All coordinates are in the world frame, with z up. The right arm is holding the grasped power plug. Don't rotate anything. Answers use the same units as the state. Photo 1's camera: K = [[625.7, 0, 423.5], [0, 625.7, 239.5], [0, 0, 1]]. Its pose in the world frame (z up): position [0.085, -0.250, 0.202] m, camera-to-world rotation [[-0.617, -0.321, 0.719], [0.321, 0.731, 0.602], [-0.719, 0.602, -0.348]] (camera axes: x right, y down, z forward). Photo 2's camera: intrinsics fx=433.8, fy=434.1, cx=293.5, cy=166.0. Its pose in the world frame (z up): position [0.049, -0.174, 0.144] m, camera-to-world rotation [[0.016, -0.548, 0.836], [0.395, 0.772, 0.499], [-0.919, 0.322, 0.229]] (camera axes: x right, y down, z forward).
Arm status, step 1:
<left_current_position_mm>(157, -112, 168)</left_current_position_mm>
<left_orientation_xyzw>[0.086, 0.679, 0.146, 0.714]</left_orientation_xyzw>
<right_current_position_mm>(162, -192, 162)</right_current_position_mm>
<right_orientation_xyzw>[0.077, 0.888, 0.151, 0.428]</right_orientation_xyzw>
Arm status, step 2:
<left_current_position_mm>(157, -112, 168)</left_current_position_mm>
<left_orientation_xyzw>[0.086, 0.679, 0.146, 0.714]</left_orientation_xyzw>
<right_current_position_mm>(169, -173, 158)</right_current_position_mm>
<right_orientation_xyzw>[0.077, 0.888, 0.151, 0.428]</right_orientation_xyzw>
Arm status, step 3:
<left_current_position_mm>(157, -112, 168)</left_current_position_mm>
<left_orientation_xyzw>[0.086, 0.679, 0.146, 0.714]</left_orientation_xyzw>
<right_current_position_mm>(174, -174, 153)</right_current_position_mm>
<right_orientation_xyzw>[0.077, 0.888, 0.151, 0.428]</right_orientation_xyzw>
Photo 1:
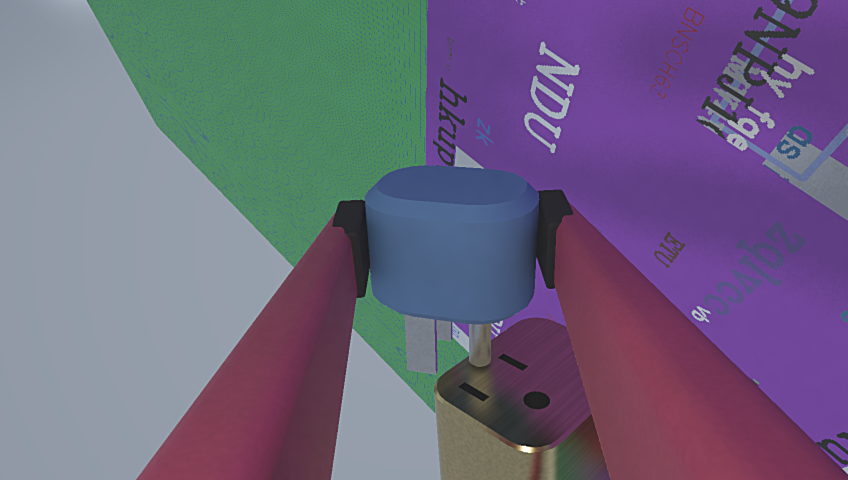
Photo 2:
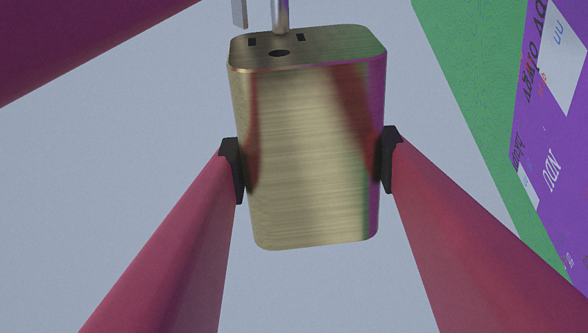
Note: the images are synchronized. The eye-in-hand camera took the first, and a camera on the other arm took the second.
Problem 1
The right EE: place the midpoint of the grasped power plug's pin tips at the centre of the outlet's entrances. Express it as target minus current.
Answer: (-15, 1, -3)

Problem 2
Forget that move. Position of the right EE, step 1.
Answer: (162, -192, 162)
